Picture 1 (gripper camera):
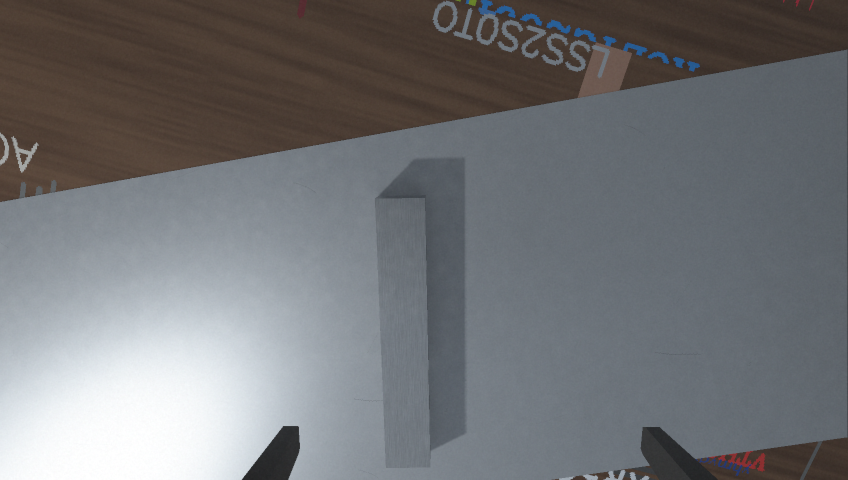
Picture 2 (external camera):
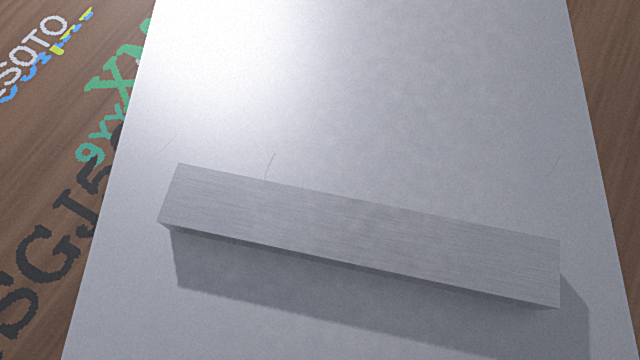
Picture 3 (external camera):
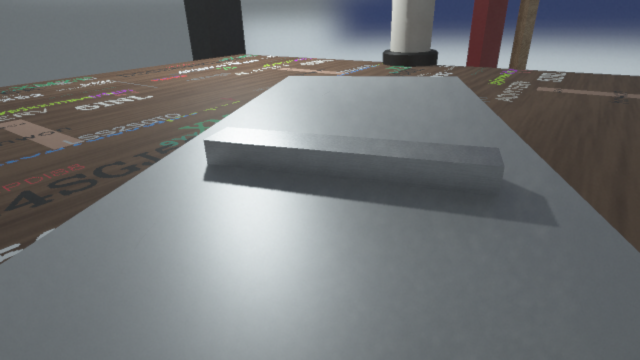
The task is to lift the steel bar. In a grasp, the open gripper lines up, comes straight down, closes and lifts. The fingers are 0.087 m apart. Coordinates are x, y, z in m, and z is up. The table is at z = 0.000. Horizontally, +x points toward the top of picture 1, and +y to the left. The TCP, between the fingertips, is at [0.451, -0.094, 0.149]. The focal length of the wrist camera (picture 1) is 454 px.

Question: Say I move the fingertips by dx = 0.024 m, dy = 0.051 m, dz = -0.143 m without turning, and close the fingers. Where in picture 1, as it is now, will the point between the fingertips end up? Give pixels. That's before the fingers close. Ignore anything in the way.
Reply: [356, 239]

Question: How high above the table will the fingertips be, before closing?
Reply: 0.006 m

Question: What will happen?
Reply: It swings in the fingers, since they grip too far from its center of mass.
